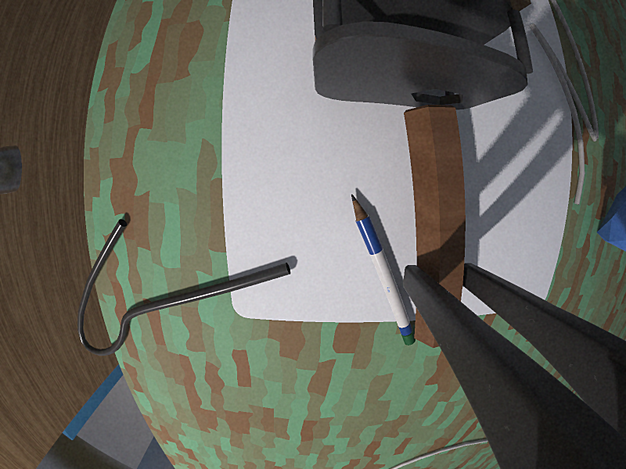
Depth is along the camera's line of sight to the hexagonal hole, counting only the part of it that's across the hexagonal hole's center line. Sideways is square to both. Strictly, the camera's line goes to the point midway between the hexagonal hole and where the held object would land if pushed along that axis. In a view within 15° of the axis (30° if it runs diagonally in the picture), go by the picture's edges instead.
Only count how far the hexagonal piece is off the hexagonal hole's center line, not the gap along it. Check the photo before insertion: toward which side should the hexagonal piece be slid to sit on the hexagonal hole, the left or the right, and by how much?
The right, 3.7 mm
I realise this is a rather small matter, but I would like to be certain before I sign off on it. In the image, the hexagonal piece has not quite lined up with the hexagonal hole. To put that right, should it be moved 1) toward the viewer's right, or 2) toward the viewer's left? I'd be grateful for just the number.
1
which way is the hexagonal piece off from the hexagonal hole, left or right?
left
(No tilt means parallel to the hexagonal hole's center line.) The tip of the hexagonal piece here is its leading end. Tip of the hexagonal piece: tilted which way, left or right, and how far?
8° to the left
